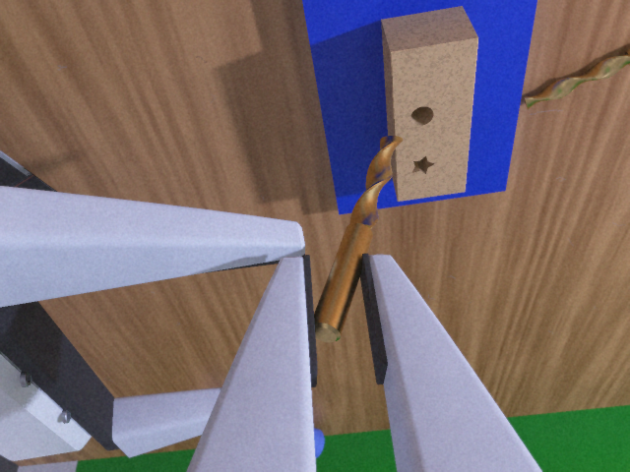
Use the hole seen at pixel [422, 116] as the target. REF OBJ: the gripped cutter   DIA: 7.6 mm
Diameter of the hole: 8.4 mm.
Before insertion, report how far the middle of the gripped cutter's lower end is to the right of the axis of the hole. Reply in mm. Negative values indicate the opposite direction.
-12.0
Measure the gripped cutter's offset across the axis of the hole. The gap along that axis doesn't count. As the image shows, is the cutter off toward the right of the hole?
No
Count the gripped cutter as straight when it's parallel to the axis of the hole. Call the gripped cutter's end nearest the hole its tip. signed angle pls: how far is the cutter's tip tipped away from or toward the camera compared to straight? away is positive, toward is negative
+7°
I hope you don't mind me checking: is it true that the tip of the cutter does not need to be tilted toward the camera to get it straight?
No
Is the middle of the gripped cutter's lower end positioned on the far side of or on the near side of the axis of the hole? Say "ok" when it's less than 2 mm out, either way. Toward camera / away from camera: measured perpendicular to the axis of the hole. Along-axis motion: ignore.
near side
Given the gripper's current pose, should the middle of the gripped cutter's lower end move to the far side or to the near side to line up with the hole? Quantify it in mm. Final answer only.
far side, 15.4 mm
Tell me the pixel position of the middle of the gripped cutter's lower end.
(391, 140)
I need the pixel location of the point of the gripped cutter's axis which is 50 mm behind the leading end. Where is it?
(351, 254)
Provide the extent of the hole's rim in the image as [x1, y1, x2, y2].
[410, 106, 433, 125]
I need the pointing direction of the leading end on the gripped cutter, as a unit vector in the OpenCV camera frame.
[0.29, -0.72, 0.63]
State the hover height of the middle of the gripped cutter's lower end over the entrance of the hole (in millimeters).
26.5 mm
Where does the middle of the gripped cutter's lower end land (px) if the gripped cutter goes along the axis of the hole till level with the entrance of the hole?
(380, 92)
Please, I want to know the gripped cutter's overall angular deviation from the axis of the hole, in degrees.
20°
